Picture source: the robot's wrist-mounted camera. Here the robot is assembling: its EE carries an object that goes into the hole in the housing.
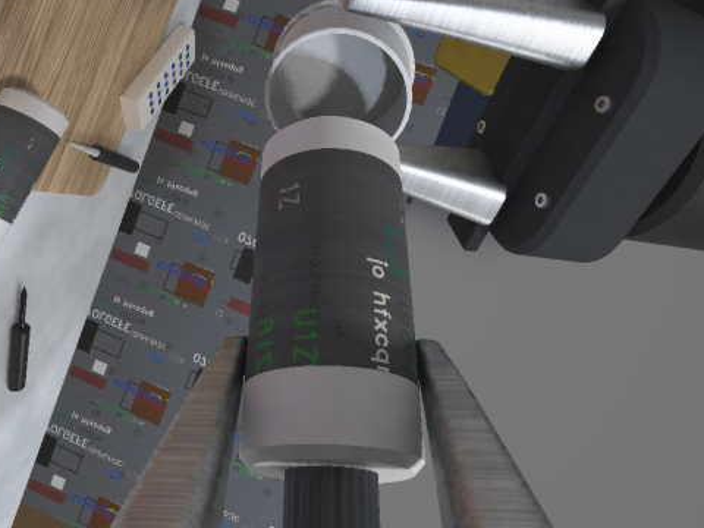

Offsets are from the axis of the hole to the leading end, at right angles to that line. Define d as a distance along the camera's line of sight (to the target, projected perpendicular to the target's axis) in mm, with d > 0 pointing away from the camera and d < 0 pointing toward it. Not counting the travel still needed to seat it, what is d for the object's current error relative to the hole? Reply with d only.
10

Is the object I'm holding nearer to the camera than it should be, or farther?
It's farther than it should be.

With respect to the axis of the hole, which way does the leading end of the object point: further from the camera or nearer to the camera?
nearer

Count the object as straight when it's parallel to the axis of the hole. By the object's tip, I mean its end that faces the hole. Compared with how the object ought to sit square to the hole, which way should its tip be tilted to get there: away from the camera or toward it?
Away from the camera

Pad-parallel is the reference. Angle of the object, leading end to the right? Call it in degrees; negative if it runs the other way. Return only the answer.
0

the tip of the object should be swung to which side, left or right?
right

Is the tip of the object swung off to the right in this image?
No.

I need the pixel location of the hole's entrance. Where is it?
(336, 100)

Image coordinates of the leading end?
(330, 154)

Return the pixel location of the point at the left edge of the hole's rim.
(269, 89)

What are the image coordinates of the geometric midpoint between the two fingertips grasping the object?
(330, 345)

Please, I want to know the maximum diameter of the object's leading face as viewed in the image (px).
120 px

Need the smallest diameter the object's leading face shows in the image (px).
71 px

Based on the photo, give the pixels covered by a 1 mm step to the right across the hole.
3.7

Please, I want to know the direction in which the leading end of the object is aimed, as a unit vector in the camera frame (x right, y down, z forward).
[0.04, -0.83, 0.56]

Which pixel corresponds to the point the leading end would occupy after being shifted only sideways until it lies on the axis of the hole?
(333, 120)

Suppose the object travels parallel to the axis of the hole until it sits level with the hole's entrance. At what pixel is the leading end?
(333, 133)

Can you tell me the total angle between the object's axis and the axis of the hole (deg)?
25°
